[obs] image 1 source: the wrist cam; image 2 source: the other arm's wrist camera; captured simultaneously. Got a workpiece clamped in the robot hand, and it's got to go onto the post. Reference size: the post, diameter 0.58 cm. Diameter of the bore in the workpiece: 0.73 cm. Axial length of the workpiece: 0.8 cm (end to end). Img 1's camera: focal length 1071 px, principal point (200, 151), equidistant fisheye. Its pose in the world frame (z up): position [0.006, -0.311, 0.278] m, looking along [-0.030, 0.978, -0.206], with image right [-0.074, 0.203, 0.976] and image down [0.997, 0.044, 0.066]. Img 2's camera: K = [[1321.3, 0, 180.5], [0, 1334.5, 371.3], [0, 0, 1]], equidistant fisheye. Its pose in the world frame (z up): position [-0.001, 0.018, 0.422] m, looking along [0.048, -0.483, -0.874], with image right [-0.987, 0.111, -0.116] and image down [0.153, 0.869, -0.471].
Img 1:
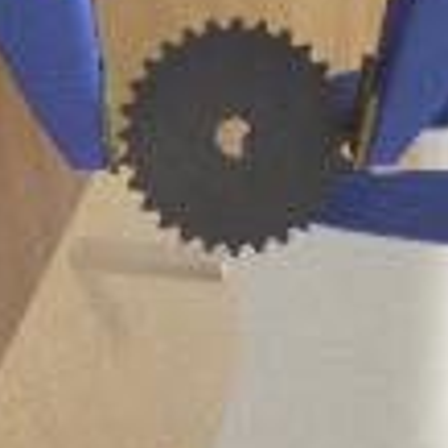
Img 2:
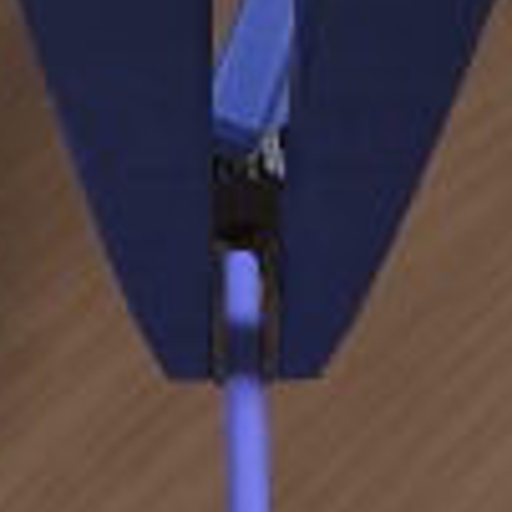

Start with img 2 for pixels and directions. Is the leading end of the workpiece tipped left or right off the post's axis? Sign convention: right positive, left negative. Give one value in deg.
7
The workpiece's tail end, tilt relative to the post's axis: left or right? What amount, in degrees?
Left, 7°
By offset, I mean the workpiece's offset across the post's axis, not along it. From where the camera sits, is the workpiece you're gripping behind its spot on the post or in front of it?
Behind
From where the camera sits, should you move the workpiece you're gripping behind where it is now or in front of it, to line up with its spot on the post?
In front
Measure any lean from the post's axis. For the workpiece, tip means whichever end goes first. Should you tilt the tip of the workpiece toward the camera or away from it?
toward
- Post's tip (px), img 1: (253, 143)
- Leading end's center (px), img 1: (234, 137)
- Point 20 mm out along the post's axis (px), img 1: (238, 126)
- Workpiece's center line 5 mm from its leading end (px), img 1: (235, 136)
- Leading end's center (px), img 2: (237, 231)
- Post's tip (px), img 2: (239, 261)
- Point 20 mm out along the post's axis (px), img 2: (234, 161)
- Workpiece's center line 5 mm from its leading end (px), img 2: (233, 204)
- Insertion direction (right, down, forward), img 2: [0.01, 0.88, -0.47]
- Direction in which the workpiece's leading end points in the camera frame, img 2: [0.15, 0.95, -0.29]
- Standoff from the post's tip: 7.6 mm
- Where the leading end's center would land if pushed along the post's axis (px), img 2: (239, 270)
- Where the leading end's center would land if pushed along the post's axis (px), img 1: (240, 143)
